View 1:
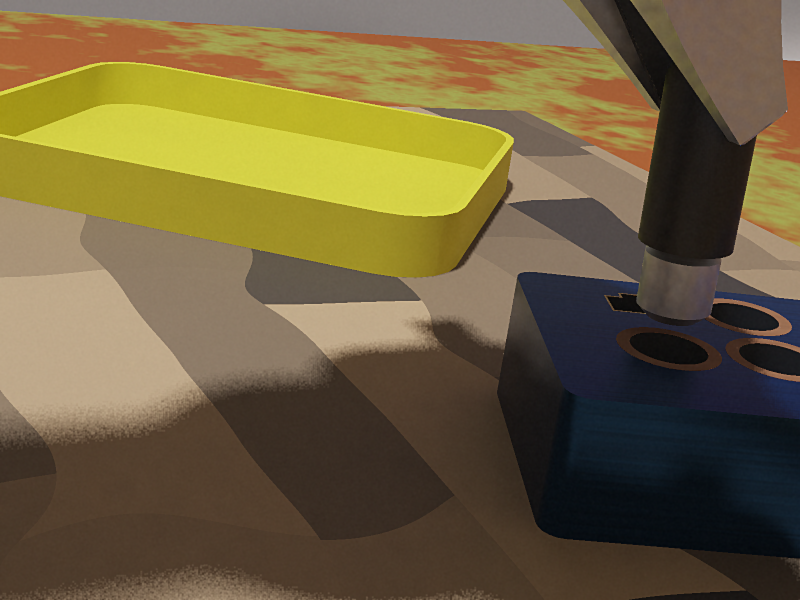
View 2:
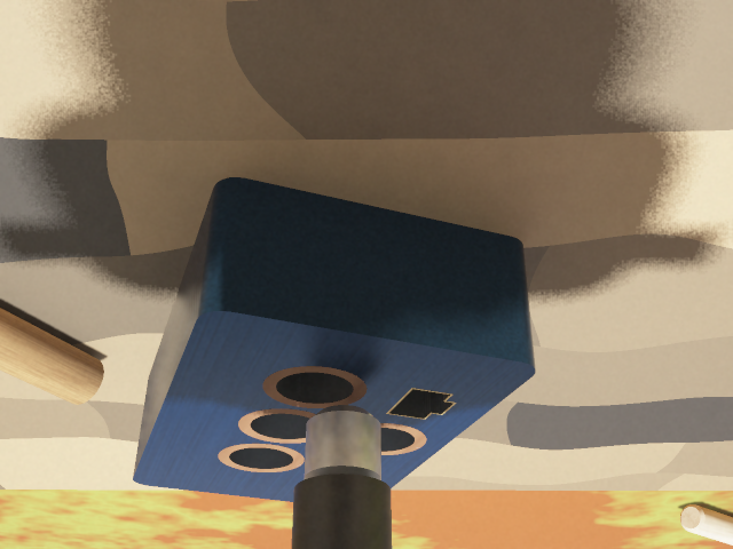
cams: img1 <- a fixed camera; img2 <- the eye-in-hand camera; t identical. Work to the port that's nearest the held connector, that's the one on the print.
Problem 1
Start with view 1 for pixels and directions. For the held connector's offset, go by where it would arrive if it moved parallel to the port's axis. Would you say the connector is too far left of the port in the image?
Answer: Yes
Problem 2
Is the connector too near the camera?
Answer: No
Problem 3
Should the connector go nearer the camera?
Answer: Yes
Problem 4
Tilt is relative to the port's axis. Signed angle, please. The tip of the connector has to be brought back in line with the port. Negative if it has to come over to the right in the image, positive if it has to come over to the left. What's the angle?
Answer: 2°
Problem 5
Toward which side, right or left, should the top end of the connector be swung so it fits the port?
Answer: right
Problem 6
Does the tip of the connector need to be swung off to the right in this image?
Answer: No.
